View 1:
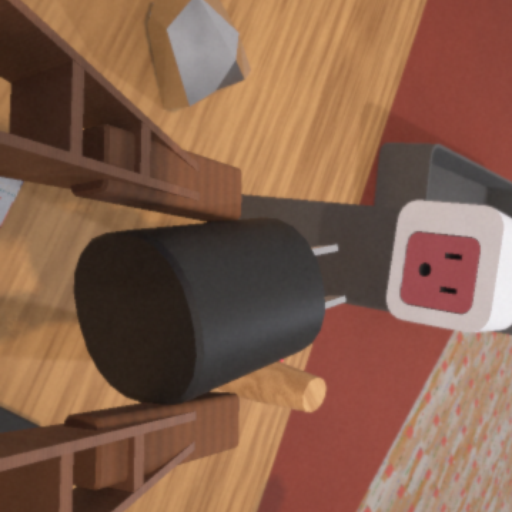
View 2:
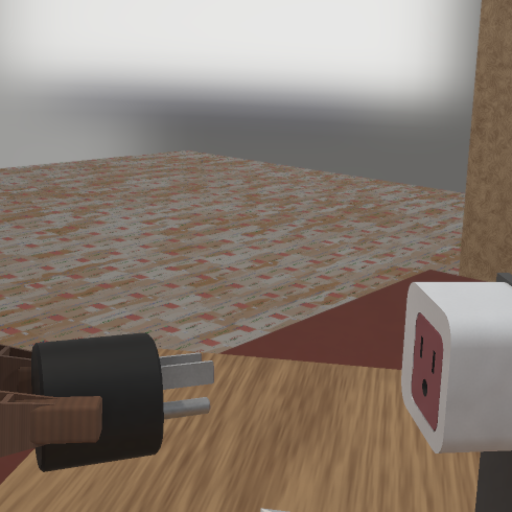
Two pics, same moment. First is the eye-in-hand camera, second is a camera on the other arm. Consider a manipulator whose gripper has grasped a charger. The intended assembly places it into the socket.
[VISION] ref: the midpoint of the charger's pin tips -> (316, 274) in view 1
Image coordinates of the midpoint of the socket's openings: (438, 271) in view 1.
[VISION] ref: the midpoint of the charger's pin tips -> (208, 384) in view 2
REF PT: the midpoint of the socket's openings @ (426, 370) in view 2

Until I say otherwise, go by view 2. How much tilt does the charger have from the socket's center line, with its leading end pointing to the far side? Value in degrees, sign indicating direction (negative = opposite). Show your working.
If it were straight, the charger would be seen about 88° from end-on
It's seen about 75° from end-on
Its rear end leans 88 - 75 = 13° to the near side, so its leading end points to the far side
=> +13

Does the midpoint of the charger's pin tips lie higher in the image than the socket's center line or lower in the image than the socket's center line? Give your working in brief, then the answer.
Leading end at (208, 384), socket at (426, 370)
Gap along the axis ≈ 68.0 mm
Pushed straight in, it lands at (431, 380)
Its miss has a component of 10.2 px toward the bottom of the picture
Scale that way ≈ 3.3 px/mm
Offset = 10.2 / 3.3 = 3.1 mm
=> Lower

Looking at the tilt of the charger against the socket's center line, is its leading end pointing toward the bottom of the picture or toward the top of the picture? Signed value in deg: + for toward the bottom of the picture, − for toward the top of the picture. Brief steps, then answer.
Leading end at (208, 384)
20 mm back along its center line: (139, 393)
If it were straight, that would be at (137, 386)
The difference has a component of 7.0 px toward the bottom of the picture
At about 3.61 px/mm, that's 7.0 / 3.61 = 1.9 mm
Its rear end leans asin(1.9 / 20) = 5° that way, so its leading end points toward the top of the picture
=> -5

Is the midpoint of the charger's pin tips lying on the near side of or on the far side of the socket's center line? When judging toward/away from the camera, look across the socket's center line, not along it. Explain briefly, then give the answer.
View 2: leading end at (208, 384), socket at (426, 370)
View 1: leading end at (316, 274), socket at (438, 271)
Let g be the gap along the axis, d the offset away from view 2's camera, and s the offset downward in view 2
s ≈ 3.1 mm
In view 2 it looks 63.3 mm out along the axis: 0.95 g + 0.3 d = 63.3
In view 1 it looks 6.1 mm across the axis (down is positive): -0.91 d + 0.42 s = 6.1
Solving: g = 68.3 mm, d = -5.3 mm
=> Near side

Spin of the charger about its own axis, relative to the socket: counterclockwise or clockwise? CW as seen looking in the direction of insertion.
Counterclockwise

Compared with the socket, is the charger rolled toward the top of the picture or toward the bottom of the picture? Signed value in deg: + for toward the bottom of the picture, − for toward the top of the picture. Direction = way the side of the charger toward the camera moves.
-10
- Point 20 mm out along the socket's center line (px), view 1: (413, 267)
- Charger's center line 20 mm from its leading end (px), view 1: (255, 290)
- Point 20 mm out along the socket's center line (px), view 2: (364, 371)
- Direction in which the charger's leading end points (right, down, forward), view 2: [0.91, -0.03, 0.41]
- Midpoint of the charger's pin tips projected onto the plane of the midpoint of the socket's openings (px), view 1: (434, 287)
